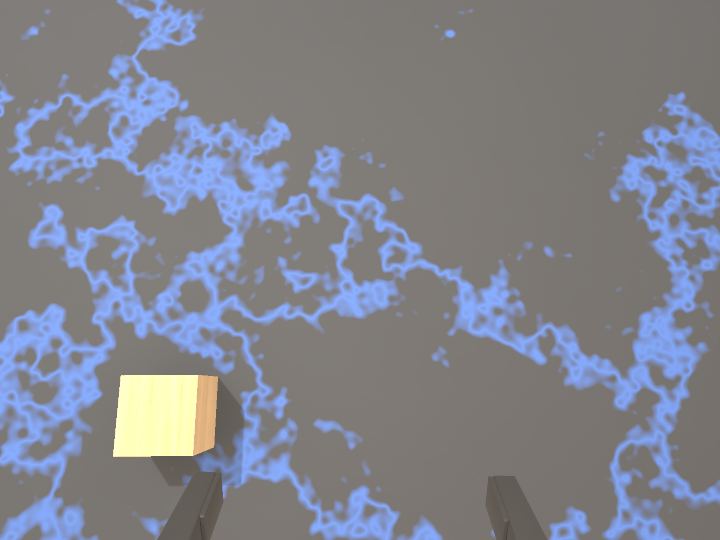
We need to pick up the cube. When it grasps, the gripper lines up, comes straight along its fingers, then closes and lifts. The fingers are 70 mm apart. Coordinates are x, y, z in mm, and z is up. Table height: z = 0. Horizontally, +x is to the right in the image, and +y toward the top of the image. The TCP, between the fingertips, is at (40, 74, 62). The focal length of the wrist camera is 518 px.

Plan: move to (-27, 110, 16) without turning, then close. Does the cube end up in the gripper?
Yes.
